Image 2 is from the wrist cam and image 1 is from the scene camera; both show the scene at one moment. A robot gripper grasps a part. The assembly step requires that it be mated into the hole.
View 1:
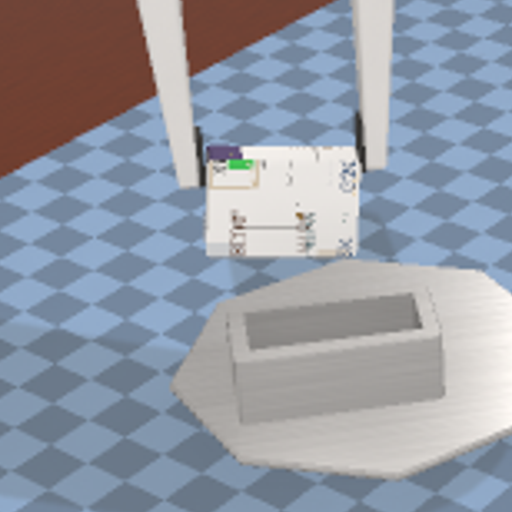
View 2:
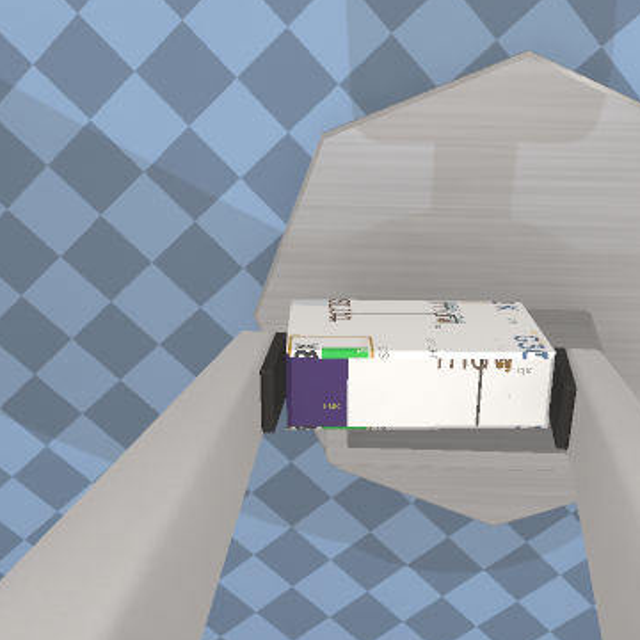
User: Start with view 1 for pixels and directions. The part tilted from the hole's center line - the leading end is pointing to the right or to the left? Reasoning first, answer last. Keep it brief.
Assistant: Leading end at (280, 249)
20 mm back along its center line: (282, 182)
If it were straight, that would be at (274, 186)
The difference has a component of 8.1 px to the right
At about 3.67 px/mm, that's 8.1 / 3.67 = 2.2 mm
Its tail end leans asin(2.2 / 20) = 6° that way, so its leading end points to the left
Answer: Left
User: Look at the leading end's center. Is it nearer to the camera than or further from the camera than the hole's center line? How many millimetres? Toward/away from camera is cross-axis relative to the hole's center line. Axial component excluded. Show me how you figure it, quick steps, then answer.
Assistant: View 1: leading end at (280, 249), hole at (332, 321)
View 2: leading end at (405, 333), hole at (461, 412)
Let g be the gap along the axis, d the offset away from view 1's camera, and s the offset to the right in view 1
s ≈ -12.7 mm
In view 1 it looks 21.2 mm out along the axis: 0.84 g + 0.54 d + 0.01 s = 21.2
In view 2 it looks -14.6 mm out along the axis: 0.51 g - 0.85 d + 0.11 s = -14.6
Solving: g = 11.1 mm, d = 22.2 mm
Answer: 22.2 mm further
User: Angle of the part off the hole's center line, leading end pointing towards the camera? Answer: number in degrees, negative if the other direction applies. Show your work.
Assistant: If it were straight, the part would be seen about 59° from end-on
It's seen about 67° from end-on
Its tail end leans 67 - 59 = 8° further from the camera, so its leading end points nearer to the camera
Answer: 8
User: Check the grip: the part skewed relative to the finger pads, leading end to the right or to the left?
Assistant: Left
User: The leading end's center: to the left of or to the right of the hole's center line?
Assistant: Left
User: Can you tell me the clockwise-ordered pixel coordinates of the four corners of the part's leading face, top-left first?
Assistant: (207, 241), (349, 241), (352, 256), (209, 256)
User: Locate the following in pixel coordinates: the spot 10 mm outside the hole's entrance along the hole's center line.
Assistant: (330, 290)
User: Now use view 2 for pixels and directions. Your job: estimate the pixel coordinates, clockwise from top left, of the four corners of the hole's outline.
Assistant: (345, 368), (581, 374), (571, 454), (347, 447)
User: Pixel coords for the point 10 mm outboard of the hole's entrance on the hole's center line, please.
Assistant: (461, 438)
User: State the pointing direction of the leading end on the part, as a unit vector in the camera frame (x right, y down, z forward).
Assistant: [-0.09, -0.38, 0.92]
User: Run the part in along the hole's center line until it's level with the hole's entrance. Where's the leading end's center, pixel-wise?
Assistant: (407, 308)
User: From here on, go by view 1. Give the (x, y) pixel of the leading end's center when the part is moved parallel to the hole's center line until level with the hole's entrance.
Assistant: (283, 282)
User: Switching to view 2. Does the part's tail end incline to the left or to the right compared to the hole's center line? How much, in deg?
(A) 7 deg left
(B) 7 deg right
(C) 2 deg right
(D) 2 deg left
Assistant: B
